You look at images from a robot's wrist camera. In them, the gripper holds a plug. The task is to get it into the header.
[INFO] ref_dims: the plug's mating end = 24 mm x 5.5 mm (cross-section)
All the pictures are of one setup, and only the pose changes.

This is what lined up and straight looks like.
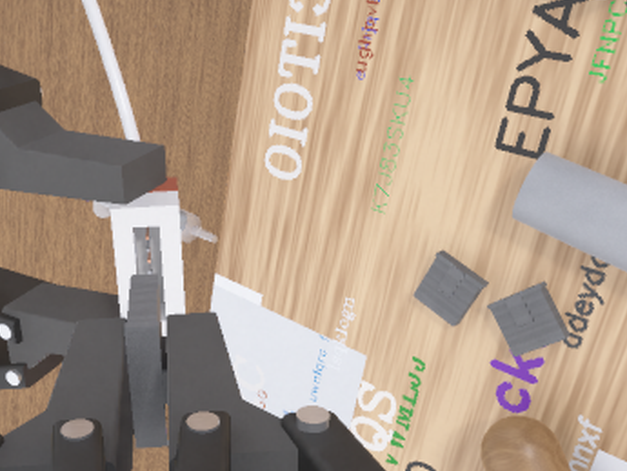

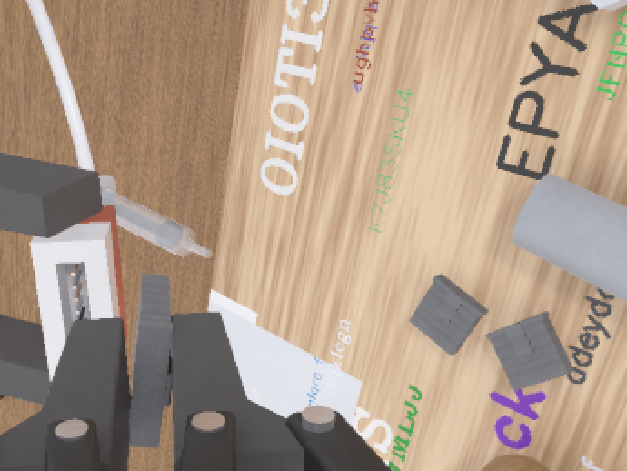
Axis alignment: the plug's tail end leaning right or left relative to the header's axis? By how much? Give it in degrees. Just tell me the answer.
2.6° right
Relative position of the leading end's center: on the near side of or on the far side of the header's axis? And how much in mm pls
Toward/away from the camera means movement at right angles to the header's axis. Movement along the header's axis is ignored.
5.3 mm to the near side
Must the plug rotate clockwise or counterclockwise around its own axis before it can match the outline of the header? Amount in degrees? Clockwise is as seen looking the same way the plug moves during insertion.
9.4° counterclockwise
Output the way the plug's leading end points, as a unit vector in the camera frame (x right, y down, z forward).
[-0.02, -0.44, 0.90]

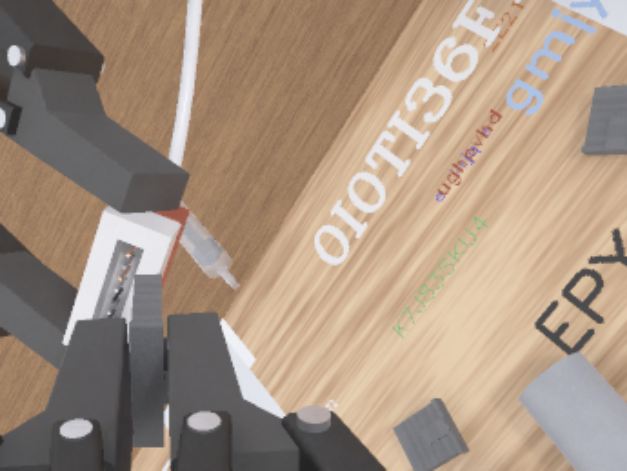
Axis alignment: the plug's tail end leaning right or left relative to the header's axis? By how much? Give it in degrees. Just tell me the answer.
12.3° right
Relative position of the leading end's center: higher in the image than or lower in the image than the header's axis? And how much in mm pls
2.2 mm lower
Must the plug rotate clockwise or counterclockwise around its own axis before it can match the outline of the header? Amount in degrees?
18.7° clockwise
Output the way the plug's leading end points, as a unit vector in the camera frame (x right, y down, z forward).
[-0.02, -0.44, 0.90]

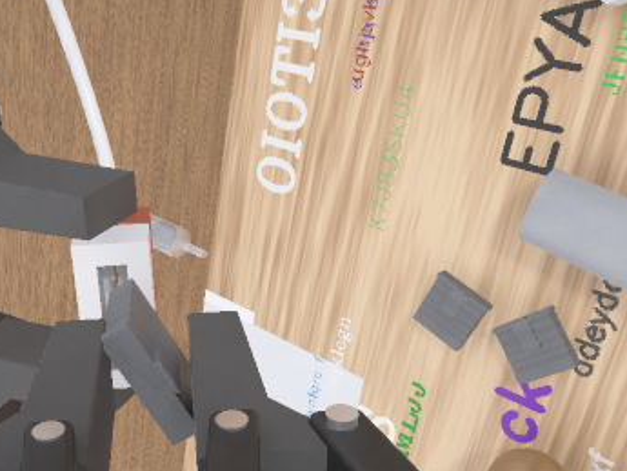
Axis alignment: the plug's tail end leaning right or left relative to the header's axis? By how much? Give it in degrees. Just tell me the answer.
0.2° left
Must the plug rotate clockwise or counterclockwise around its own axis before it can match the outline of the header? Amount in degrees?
27.8° clockwise
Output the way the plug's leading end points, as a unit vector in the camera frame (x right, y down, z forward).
[-0.02, -0.40, 0.92]

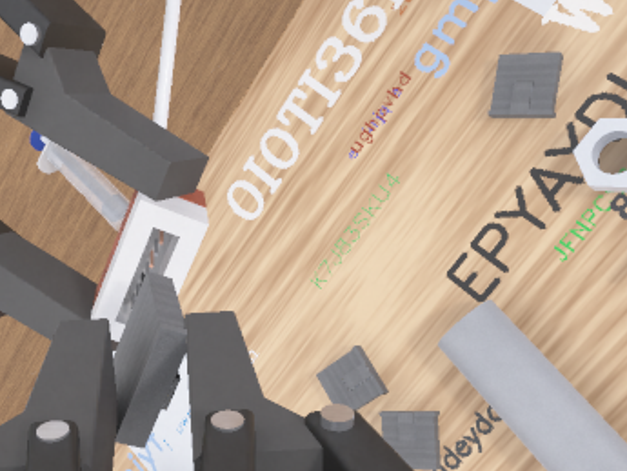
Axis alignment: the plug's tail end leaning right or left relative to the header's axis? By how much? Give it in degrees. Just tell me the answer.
7.0° right
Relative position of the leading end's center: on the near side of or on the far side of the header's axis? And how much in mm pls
3.0 mm to the far side
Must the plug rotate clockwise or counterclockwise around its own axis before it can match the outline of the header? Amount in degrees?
0.9° clockwise
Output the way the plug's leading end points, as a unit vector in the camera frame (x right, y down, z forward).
[-0.14, -0.47, 0.87]
